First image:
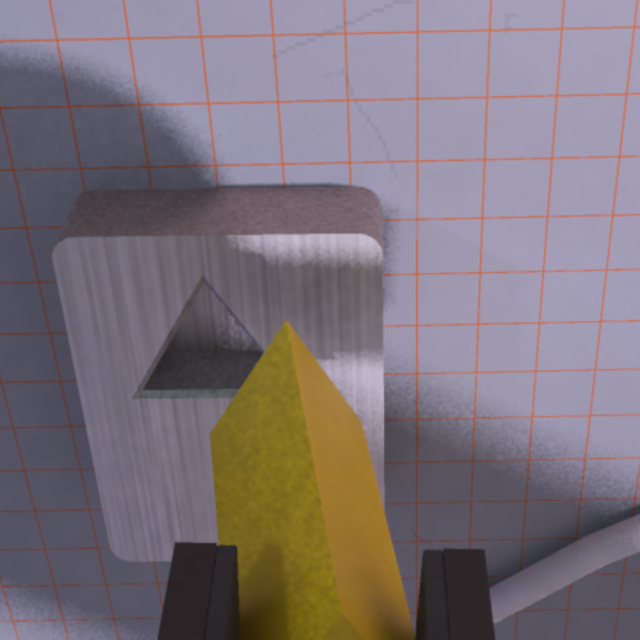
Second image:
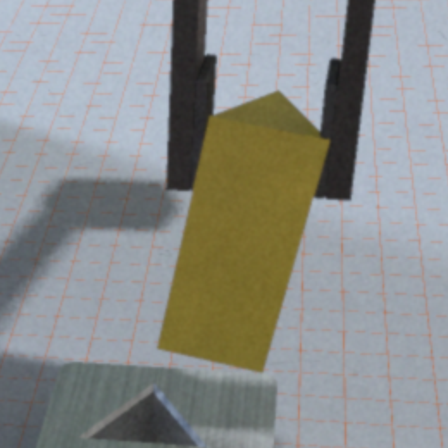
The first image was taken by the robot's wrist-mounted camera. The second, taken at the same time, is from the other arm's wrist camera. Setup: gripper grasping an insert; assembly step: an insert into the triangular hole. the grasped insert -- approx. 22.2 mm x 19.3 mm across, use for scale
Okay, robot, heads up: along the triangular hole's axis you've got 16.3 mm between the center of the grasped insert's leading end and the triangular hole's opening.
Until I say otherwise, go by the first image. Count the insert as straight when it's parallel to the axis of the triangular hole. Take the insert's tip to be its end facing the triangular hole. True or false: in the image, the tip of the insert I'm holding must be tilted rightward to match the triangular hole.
True
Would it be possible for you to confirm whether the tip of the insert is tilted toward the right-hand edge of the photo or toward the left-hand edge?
It is tilted toward the left-hand edge.
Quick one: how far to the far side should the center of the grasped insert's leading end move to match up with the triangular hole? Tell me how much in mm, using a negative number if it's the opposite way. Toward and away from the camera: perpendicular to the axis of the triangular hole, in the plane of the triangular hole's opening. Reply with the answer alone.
8.2
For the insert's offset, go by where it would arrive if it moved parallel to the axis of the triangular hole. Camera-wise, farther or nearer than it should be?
Nearer
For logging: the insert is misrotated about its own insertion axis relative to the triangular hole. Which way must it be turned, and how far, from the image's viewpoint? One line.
counterclockwise 3.0 degrees
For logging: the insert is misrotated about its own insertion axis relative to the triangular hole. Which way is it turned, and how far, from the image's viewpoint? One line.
clockwise 3.0 degrees
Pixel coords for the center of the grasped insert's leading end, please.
(286, 393)
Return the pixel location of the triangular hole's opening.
(211, 358)
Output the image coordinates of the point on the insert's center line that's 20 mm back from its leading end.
(303, 490)
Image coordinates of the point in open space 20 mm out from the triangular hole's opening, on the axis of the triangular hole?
(196, 443)
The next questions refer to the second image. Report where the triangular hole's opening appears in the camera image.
(146, 421)
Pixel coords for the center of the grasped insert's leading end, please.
(213, 345)
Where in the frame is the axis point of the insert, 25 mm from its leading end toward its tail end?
(240, 239)
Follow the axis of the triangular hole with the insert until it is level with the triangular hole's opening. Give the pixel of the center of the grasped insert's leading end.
(209, 410)
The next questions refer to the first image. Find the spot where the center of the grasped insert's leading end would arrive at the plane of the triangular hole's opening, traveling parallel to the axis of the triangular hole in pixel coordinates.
(292, 326)
